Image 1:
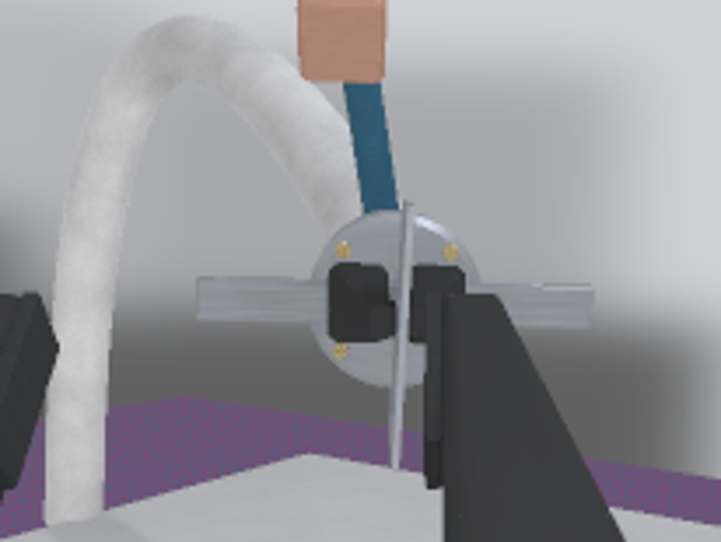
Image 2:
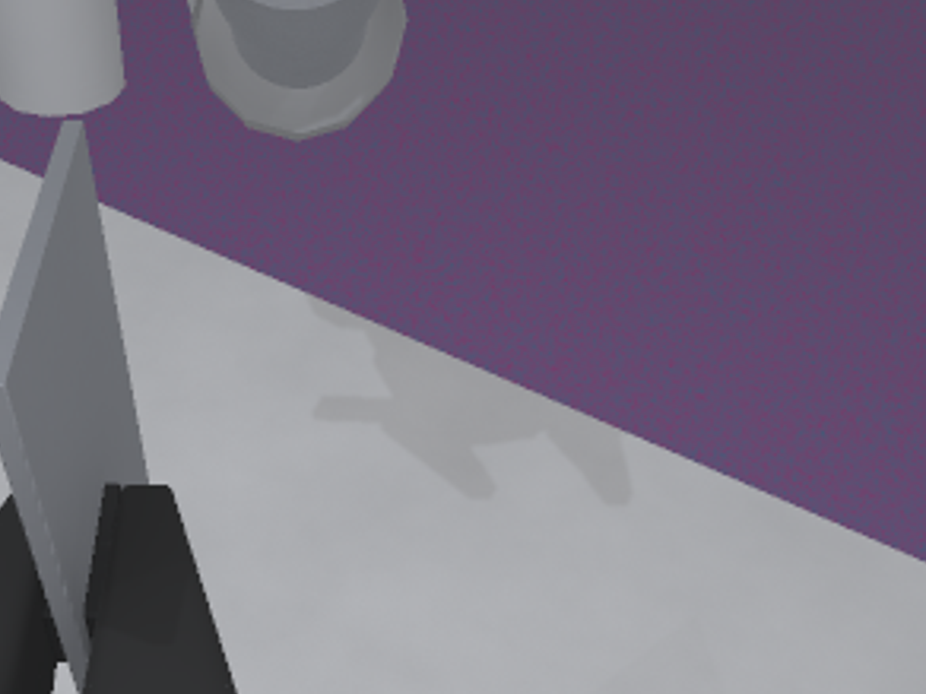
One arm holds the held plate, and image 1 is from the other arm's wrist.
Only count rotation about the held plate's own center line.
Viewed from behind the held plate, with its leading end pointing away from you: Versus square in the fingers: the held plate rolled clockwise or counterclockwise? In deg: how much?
counterclockwise, 2°

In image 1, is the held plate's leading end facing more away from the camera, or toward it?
toward
